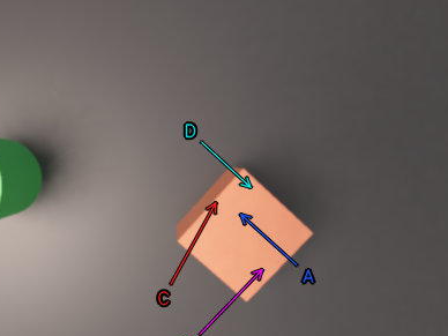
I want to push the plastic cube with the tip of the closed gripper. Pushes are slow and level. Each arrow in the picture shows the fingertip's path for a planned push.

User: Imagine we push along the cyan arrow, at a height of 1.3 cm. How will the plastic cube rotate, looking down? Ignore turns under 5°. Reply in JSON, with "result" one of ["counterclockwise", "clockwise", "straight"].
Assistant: {"result": "clockwise"}
